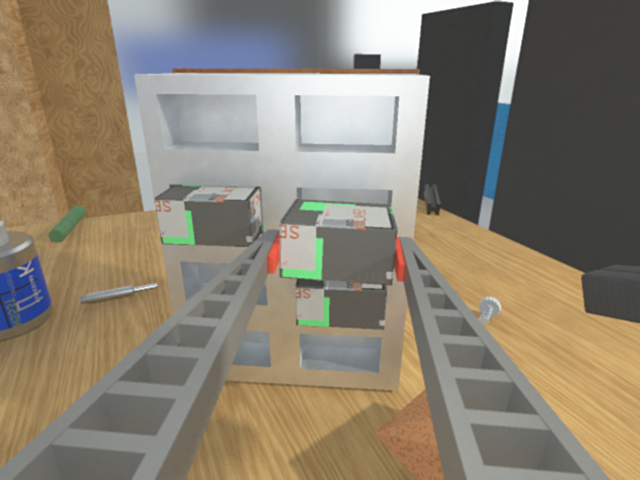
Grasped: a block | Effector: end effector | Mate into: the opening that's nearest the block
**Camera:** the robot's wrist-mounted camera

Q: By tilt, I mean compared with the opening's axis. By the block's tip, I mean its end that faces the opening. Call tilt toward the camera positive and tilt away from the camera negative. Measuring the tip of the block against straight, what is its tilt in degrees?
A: -5.0°
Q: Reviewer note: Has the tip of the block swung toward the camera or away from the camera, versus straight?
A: The tip has swung 5.0° away from the camera.
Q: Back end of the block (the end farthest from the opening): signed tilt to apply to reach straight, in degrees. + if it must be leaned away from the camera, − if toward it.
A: 5.0°
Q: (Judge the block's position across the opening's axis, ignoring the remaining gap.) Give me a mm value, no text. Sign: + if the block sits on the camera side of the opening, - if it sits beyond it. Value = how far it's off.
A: -2.7
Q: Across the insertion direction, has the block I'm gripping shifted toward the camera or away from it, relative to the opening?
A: It has shifted away from the camera.
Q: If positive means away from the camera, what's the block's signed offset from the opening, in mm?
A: +2.7 mm
